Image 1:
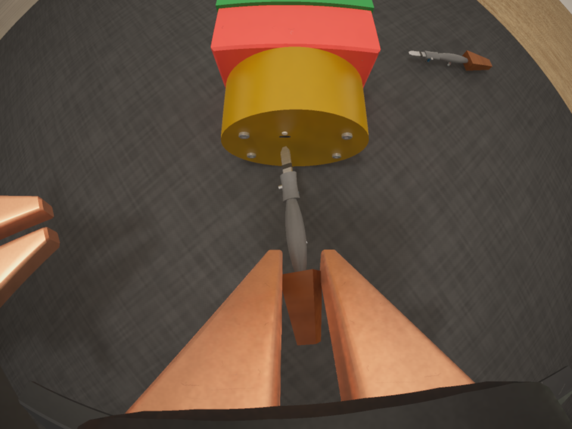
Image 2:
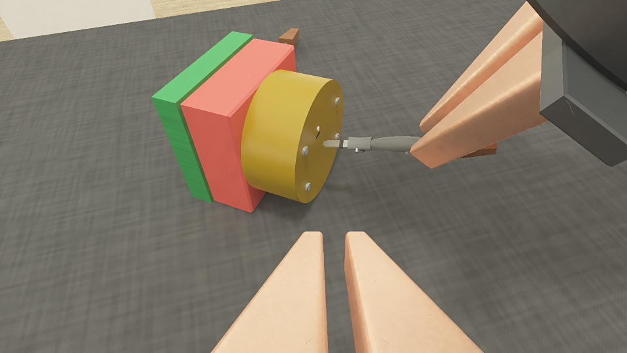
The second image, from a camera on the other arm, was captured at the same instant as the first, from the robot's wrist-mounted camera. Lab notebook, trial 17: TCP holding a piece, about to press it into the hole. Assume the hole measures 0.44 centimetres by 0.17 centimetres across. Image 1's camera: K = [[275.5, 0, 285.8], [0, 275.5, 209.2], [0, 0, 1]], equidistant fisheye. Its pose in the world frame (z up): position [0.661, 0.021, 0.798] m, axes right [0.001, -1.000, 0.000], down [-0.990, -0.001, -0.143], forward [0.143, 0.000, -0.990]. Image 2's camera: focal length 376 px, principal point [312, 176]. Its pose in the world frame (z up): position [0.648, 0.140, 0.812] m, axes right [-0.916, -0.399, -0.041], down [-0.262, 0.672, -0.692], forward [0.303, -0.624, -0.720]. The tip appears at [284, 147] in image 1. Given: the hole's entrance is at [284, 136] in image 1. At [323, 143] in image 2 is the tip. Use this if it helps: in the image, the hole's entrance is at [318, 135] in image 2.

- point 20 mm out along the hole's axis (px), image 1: [284, 188]
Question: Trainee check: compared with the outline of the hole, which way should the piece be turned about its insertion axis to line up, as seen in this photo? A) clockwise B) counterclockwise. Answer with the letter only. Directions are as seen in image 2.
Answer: A
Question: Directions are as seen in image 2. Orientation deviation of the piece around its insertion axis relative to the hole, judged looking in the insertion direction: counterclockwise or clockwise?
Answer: counterclockwise
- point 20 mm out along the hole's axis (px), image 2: [360, 145]
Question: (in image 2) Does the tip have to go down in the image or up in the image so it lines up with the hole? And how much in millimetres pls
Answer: up, 3.2 mm
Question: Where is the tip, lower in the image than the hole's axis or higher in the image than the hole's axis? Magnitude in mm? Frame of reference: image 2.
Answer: lower, 3.2 mm
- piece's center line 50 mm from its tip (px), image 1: [301, 278]
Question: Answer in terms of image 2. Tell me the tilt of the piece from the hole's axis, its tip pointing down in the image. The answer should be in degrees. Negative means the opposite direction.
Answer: +13
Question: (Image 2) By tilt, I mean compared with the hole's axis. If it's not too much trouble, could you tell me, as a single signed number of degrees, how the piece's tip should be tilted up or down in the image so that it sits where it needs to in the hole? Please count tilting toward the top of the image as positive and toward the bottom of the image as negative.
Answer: +13°
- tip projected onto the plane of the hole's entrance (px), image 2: [318, 142]
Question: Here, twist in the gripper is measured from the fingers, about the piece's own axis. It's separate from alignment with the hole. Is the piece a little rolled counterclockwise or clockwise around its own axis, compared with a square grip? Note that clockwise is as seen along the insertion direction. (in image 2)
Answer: counterclockwise
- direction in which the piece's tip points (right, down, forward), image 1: [-0.11, -0.93, 0.35]
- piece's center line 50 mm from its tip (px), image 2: [438, 143]
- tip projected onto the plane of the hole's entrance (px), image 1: [284, 141]
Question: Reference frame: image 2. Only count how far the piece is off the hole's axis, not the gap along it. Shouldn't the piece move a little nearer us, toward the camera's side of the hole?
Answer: Yes
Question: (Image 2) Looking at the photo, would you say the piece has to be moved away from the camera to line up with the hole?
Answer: No
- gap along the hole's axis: 2.5 mm
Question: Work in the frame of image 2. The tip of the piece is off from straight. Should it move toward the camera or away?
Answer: toward
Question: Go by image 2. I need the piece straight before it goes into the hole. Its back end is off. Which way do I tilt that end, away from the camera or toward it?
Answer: Away from the camera.
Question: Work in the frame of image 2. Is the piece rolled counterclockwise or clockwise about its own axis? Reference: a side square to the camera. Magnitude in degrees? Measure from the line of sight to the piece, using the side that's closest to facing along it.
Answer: Can't tell exactly from this view: probably between 53° clockwise and 2° counterclockwise. I'd look again from closer, or from another side.
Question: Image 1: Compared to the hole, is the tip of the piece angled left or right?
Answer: Left.
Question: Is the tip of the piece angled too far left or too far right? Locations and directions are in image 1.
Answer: Too far left
